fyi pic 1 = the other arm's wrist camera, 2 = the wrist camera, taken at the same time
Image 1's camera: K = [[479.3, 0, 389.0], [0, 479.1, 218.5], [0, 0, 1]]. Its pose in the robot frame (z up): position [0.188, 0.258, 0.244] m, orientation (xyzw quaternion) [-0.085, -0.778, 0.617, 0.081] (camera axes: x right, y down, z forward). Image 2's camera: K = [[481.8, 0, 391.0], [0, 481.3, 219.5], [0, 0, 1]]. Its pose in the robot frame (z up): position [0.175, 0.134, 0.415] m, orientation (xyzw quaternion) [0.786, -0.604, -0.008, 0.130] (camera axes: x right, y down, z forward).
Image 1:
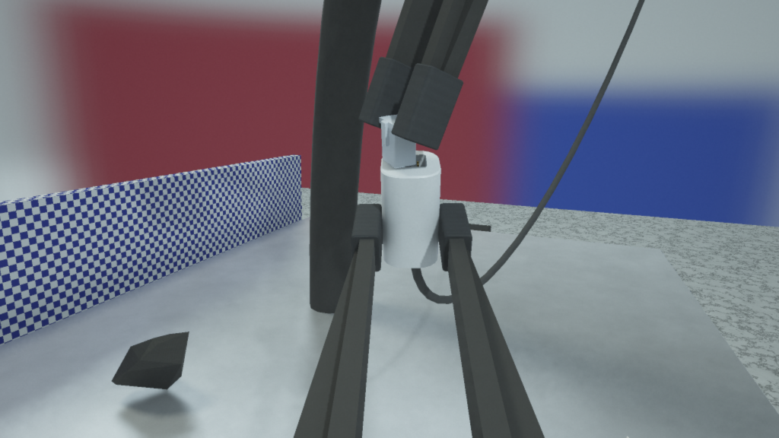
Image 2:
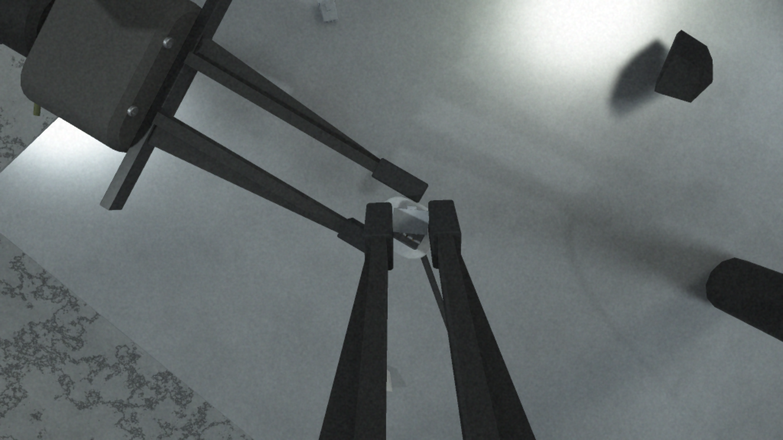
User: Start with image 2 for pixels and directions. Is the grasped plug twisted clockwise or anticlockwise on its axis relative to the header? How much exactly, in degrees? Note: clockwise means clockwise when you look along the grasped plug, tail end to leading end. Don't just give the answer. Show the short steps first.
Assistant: Across its leading end, its midline runs from x=395, y=217 to x=424, y=220
Matched to the header, that would run from x=397, y=211 to x=422, y=226
So it's rolled about 25° anticlockwise
=> 25° anticlockwise

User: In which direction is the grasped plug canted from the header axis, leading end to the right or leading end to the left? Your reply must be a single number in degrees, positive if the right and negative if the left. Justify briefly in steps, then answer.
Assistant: Leading end at x=409, y=218
10 mm back along its center line: x=410, y=220
If it were straight, that would be at x=409, y=220
The difference has a component of 1.2 px to the right
At about 2.57 px/mm, that's 1.2 / 2.57 = 0.5 mm
Its tail end leans asin(0.5 / 10) = 3° that way, so its leading end points to the left
=> -3

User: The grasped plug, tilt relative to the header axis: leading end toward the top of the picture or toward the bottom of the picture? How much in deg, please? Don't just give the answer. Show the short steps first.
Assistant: Leading end at x=409, y=218
10 mm back along its center line: x=410, y=220
If it were straight, that would be at x=409, y=220
The difference has a component of 0.3 px toward the bottom of the picture
At about 2.57 px/mm, that's 0.3 / 2.57 = 0.1 mm
Its tail end leans asin(0.1 / 10) = 1° that way, so its leading end points toward the top of the picture
=> 1° up

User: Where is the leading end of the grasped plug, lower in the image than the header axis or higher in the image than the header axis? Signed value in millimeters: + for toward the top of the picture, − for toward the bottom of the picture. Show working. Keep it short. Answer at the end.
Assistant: Leading end at x=409, y=218, header at x=408, y=233
Gap along the axis ≈ 0.4 mm
Pushed straight in, it lands at x=409, y=218
Its miss has a component of 14.9 px toward the top of the picture
Scale that way ≈ 2.43 px/mm
Offset = 14.9 / 2.43 = 6.1 mm
=> 6.1

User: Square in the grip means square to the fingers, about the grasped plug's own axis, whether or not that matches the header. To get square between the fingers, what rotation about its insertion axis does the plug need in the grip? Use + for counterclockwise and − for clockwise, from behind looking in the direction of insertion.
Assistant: 8°
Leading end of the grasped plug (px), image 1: x=398, y=162
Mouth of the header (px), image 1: x=414, y=160
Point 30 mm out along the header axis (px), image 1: x=414, y=78
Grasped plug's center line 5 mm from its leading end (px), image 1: x=398, y=148
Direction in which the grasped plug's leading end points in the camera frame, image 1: [0.03, 0.90, 0.43]
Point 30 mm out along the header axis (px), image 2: x=405, y=240
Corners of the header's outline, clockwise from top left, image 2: x=400, y=216, x=427, y=231, x=415, y=250, x=389, y=235
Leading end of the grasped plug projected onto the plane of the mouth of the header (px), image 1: x=398, y=163
